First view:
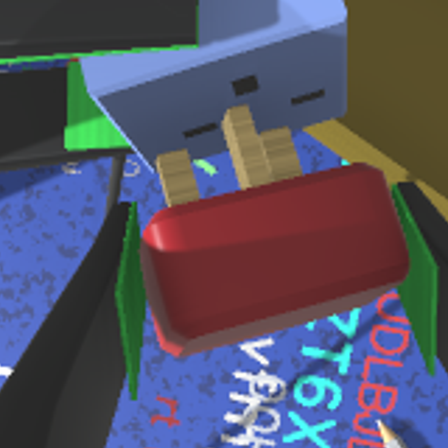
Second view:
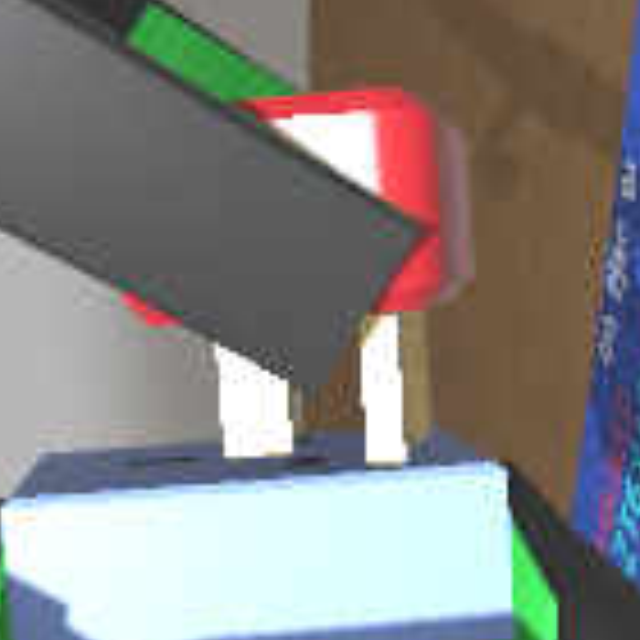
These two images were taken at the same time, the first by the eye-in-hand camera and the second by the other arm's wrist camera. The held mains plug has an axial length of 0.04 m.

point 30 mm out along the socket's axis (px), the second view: (205, 209)
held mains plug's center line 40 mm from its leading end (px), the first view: (286, 320)
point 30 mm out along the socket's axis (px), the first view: (296, 251)
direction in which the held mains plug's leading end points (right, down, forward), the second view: [0.07, 0.99, 0.10]

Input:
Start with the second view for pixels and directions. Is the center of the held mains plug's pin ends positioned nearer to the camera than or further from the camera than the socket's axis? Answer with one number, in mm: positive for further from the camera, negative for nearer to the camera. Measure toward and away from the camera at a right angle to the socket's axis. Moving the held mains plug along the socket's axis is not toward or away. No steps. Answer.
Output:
-5.0
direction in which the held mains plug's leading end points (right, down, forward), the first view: [-0.29, -0.93, 0.24]
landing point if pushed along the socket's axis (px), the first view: (228, 125)
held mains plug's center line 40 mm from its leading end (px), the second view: (301, 115)
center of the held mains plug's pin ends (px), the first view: (228, 126)
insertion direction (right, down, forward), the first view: [-0.29, -0.93, 0.24]
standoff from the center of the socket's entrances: 0.1 mm
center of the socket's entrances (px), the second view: (222, 456)
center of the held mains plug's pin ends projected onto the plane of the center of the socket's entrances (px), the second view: (323, 454)

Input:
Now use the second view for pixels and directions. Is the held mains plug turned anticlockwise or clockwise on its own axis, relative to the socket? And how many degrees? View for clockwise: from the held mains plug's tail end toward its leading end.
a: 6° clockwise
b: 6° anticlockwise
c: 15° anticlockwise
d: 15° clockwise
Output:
d
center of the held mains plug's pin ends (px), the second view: (323, 453)
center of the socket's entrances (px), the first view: (249, 98)
